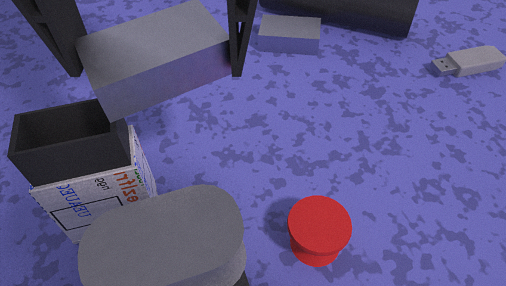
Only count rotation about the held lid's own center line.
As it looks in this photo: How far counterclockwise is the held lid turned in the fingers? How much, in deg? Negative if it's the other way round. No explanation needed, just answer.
29
